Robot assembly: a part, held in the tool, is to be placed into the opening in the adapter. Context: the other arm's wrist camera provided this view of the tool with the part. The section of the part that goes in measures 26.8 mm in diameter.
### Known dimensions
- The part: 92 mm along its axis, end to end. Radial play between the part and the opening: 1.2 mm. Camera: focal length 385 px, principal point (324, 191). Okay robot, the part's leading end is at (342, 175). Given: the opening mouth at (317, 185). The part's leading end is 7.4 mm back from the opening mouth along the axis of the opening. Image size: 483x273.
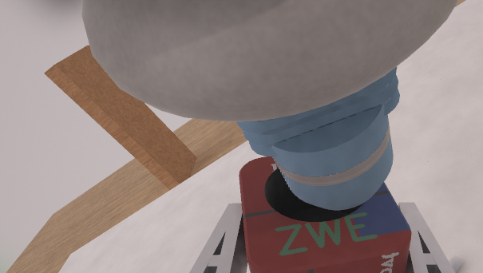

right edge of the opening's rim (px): (369, 184)
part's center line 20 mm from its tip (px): (323, 118)
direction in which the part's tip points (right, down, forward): [0.24, 0.58, 0.78]
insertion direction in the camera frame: [0.02, 0.77, 0.63]
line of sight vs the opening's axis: 52°
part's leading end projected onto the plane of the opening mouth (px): (342, 197)
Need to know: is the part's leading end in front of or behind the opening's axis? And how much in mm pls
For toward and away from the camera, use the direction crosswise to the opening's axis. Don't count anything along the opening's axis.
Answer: 5.4 mm in front
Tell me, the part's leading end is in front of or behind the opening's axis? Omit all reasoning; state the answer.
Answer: in front
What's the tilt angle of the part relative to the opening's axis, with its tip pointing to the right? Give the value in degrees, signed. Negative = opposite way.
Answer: 12
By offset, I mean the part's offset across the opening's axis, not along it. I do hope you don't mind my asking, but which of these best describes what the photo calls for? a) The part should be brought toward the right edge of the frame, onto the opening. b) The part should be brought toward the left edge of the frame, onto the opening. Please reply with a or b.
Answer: b
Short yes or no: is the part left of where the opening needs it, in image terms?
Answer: No
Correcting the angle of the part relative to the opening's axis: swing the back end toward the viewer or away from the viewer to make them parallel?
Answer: away
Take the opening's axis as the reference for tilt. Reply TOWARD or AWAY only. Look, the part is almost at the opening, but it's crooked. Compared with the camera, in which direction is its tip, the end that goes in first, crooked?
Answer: AWAY
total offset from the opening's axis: 8.6 mm
